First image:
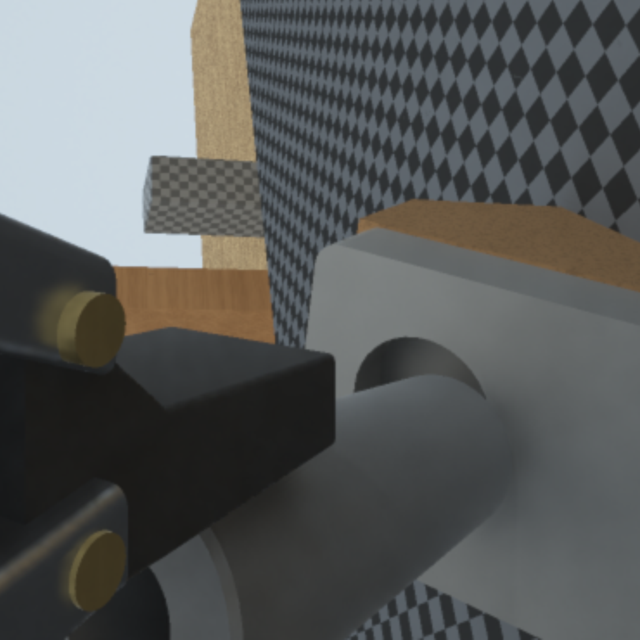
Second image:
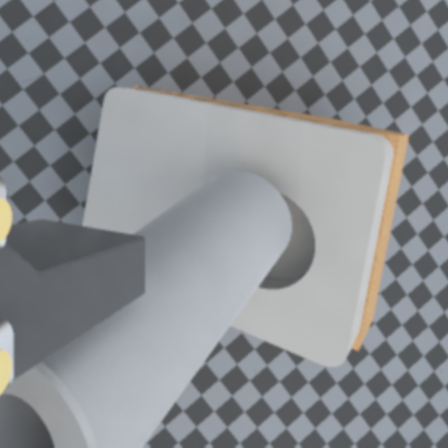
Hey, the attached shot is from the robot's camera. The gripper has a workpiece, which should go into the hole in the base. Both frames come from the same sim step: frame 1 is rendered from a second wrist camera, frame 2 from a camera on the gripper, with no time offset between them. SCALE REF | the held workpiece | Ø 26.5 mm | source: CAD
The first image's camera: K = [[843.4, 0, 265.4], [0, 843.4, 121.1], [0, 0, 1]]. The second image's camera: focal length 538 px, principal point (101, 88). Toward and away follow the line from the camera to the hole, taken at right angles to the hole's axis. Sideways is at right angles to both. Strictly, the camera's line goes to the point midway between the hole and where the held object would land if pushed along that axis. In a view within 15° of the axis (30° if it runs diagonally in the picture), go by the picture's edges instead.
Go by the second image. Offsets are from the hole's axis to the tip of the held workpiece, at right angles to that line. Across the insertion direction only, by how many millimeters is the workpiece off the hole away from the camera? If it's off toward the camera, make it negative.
+1 mm
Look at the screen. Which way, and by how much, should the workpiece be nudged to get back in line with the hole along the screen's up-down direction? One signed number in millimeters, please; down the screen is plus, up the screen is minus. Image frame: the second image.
+7 mm
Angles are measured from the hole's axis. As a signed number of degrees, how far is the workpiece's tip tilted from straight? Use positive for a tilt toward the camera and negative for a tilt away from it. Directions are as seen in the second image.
+8°
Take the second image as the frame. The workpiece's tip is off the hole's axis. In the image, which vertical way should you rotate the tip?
Down
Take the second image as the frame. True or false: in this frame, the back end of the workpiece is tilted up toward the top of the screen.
False
